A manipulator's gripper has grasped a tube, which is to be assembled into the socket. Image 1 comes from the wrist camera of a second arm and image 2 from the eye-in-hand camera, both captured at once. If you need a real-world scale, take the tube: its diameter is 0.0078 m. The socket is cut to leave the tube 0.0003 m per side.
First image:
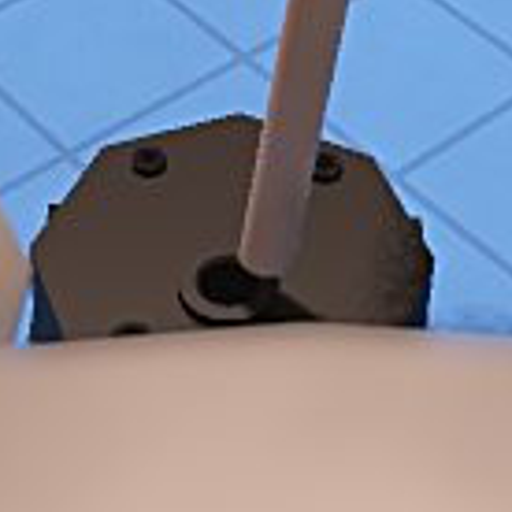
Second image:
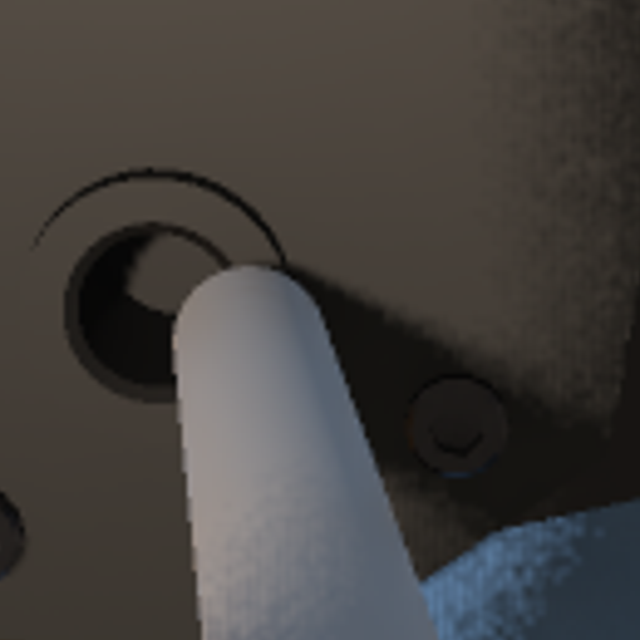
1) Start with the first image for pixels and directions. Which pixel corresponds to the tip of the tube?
(266, 257)
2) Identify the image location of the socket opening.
(228, 280)
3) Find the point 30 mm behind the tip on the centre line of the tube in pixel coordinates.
(300, 89)
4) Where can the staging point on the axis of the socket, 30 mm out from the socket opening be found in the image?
(234, 128)
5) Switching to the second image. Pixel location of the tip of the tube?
(249, 343)
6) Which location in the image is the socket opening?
(155, 313)
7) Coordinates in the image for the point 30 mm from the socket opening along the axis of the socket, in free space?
(106, 478)
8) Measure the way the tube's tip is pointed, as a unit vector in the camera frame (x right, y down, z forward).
[-0.09, -0.27, 0.96]
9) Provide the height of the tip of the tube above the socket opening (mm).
6 mm
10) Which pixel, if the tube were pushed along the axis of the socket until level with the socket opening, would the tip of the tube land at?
(255, 312)
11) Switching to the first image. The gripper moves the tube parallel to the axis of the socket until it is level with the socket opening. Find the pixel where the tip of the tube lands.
(264, 287)
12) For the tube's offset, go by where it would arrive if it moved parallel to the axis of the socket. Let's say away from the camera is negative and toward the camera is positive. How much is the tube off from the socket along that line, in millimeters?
+1 mm
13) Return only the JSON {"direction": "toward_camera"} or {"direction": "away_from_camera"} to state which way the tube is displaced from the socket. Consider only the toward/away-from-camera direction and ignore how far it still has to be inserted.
{"direction": "toward_camera"}
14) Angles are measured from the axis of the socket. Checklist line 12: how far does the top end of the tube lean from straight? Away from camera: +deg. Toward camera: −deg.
5°
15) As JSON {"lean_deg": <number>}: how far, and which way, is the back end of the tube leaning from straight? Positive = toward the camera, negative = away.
{"lean_deg": -5}
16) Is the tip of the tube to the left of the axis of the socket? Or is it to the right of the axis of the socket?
right
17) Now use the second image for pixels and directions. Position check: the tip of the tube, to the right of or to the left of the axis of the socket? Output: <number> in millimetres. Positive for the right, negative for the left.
5
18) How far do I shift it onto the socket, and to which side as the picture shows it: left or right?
5 mm to the left
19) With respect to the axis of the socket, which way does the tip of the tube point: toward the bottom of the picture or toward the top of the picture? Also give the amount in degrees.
down, 6 degrees
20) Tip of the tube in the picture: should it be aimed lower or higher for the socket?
higher
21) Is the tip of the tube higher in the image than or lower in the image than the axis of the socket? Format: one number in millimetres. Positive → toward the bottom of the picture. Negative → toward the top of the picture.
0
